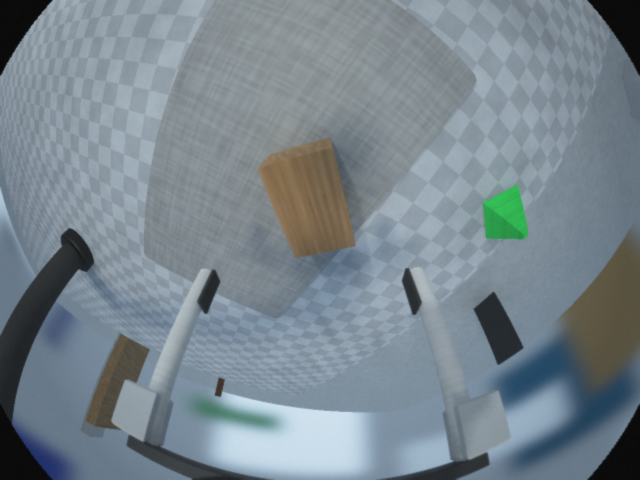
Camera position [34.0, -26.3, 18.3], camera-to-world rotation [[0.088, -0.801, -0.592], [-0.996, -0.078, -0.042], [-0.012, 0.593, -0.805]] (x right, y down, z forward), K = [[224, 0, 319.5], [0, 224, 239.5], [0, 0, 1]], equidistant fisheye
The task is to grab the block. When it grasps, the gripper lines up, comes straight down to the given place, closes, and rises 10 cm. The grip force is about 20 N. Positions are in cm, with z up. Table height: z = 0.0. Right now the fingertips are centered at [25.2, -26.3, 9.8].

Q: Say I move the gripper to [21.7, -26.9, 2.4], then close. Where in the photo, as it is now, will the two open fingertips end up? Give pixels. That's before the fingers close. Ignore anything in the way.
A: [259, 245] and [375, 243]

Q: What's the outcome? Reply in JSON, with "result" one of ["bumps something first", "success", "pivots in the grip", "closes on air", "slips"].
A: {"result": "slips"}

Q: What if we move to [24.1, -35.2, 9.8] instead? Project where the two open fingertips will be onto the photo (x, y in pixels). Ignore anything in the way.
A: [365, 299] and [498, 285]

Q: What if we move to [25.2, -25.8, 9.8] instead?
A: [210, 274] and [394, 273]

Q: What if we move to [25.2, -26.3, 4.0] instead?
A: [244, 223] and [382, 220]

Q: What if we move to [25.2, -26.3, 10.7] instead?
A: [213, 286] and [407, 285]
